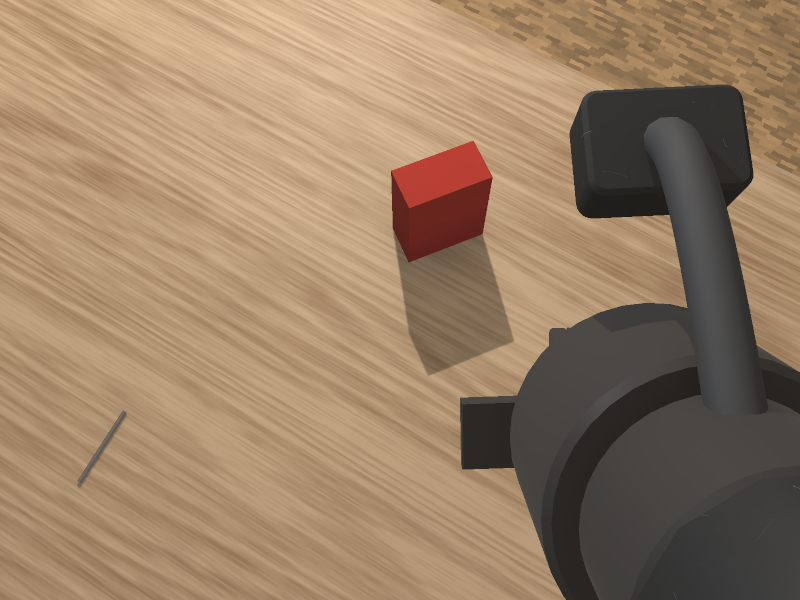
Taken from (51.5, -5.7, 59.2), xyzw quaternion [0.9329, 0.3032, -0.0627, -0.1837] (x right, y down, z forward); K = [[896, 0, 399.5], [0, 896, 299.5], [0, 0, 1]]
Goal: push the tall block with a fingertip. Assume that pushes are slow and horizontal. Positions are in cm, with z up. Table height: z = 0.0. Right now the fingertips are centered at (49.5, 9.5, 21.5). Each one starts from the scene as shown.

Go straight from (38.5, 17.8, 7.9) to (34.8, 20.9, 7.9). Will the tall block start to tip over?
Yes

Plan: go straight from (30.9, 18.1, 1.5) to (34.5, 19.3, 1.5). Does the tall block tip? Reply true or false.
false

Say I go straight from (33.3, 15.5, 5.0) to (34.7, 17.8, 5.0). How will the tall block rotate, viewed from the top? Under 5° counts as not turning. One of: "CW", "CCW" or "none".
none

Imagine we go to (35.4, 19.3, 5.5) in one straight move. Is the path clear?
No

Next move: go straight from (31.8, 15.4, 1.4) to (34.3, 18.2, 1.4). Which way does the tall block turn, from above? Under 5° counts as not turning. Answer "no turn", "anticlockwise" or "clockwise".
no turn

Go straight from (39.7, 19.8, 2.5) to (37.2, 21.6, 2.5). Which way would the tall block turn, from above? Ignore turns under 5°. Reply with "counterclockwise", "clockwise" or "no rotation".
counterclockwise
